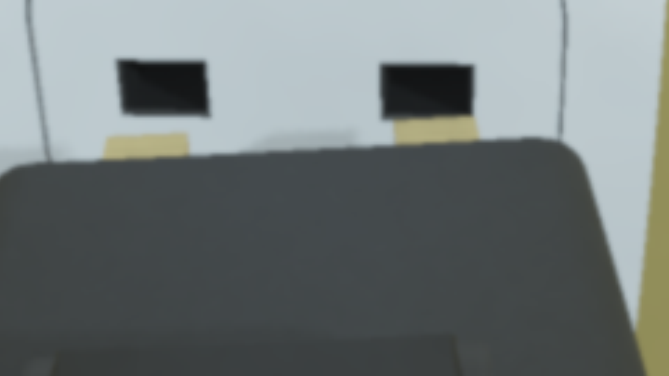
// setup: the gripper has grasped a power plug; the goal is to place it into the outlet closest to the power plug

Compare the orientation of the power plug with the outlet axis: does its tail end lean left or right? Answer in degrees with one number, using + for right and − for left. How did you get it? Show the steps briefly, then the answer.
Tip at [291, 145]
20 mm back along its center line: [292, 311]
If it were straight, that would be at [256, 301]
The difference has a component of 37.5 px right
At about 15.21 px/mm, that's 37.5 / 15.21 = 2.5 mm
Its tail end leans asin(2.5 / 20) = 7° that way, so its tip points left
So: 7
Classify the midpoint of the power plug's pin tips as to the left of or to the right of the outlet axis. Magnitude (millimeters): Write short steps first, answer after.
Tip at [291, 145], outlet at [293, 90]
Gap along the axis ≈ 9.1 mm
Pushed straight in, it lands at [304, 88]
Its miss has a component of 10.1 px right
Scale that way ≈ 12.12 px/mm
Offset = 10.1 / 12.12 = 0.8 mm
So: 0.8 mm right
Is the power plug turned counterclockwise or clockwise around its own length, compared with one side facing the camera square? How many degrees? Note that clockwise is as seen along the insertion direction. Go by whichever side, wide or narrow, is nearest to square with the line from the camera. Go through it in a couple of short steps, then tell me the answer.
Across its tip, its midline runs from [110, 154] to [474, 135]
Square to the camera, that would run from [109, 145] to [474, 143]
So it's rolled about 3° counterclockwise
So: 3 degrees counterclockwise
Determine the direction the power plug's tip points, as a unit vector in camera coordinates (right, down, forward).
[0.02, -0.50, 0.86]
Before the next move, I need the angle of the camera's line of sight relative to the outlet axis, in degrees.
30
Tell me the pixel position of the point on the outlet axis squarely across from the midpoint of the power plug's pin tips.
[280, 146]
